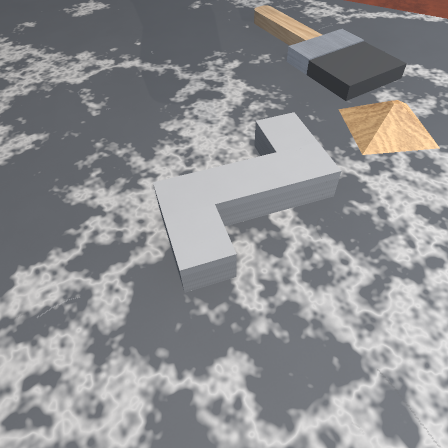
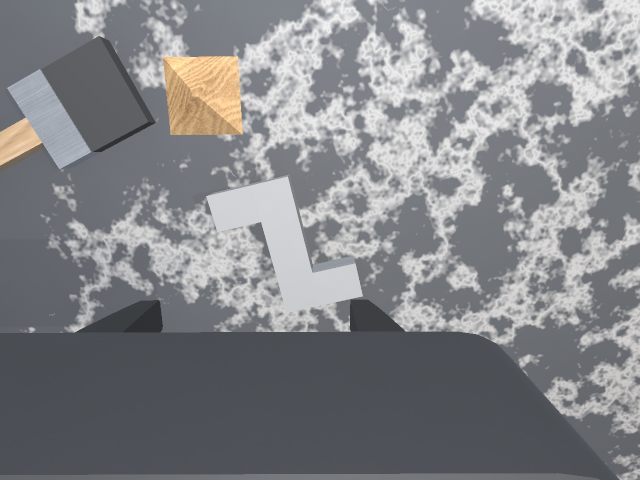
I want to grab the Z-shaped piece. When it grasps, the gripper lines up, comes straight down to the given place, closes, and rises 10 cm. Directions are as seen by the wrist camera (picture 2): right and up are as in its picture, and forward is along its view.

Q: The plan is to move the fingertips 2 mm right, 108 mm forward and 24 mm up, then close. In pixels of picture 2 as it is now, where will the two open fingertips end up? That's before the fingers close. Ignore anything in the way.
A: (230, 248) and (340, 247)

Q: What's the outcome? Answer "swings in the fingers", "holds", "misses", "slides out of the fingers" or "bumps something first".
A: misses

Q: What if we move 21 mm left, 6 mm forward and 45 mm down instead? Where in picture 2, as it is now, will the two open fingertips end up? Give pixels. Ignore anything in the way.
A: (116, 421) and (297, 421)

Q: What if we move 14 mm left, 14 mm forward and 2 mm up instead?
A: (141, 304) and (314, 303)

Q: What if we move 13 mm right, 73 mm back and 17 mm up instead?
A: (76, 303) and (446, 301)

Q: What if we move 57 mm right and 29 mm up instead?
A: (307, 241) and (495, 240)

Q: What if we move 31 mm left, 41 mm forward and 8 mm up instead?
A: (134, 282) and (281, 281)

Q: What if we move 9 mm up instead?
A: (161, 291) and (350, 291)

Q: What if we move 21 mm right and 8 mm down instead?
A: (214, 334) and (402, 333)

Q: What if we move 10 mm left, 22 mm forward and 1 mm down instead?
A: (159, 306) and (324, 306)
